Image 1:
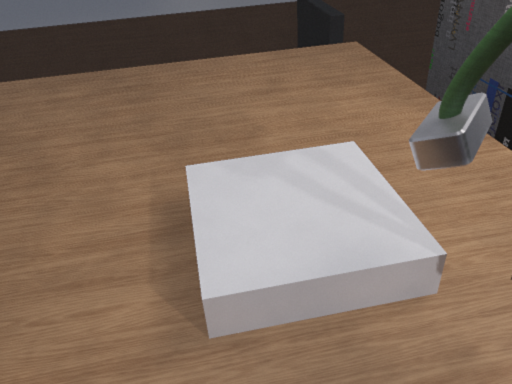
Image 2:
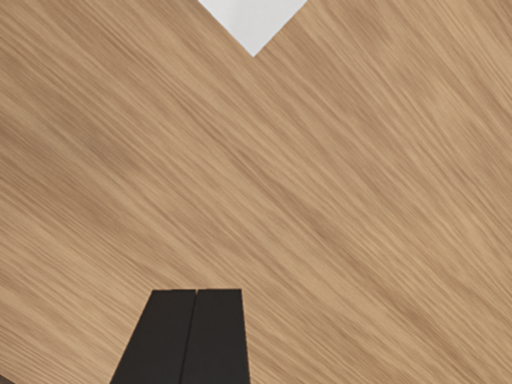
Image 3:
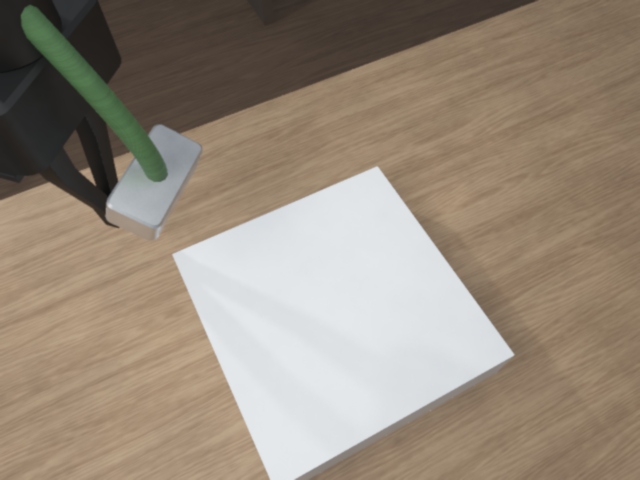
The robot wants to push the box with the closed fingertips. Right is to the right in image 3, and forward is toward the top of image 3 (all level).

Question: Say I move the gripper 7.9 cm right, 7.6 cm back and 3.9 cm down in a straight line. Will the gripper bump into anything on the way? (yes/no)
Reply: yes
